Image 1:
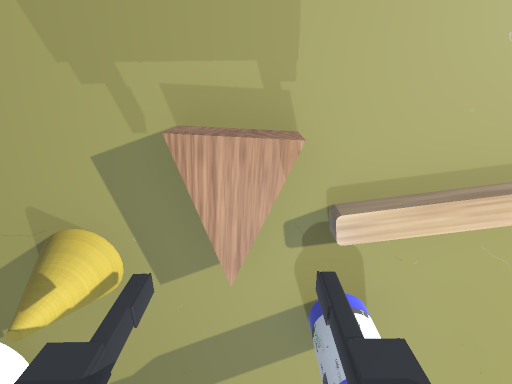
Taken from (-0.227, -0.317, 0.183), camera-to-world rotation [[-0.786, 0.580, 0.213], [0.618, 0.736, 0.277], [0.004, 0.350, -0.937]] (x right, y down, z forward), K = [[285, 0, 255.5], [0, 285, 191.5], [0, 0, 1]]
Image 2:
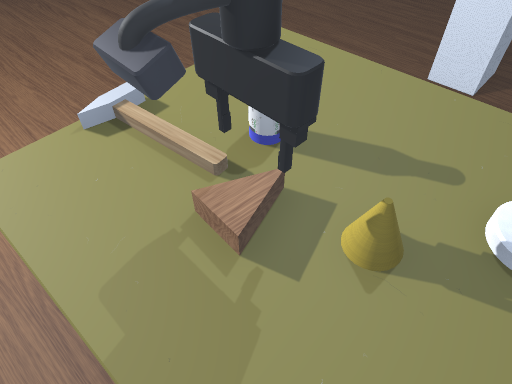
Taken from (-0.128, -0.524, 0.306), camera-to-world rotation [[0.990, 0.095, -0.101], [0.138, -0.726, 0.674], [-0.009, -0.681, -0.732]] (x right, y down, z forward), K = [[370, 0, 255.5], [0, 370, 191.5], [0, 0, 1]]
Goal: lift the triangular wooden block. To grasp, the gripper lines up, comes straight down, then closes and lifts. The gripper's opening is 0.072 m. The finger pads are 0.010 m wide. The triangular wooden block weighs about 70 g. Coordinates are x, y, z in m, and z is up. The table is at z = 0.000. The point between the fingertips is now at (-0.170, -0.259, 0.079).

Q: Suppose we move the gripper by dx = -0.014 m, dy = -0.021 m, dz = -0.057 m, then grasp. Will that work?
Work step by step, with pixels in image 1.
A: Open fingertips: (176, 184) and (296, 183)
Their height above the table: 0.021 m
Way in: clear.
The fingers overlap it by 0.011 m from their tips.
Width at the pads: 0.055 m
Once gripped, the pads press on it about 20° from head-on.
Weight: about 70 g
Center of mass: (235, 184), 0.002 m horizontally from the middle of where it's gripped
The pads can hold that.
Answer: Yes.
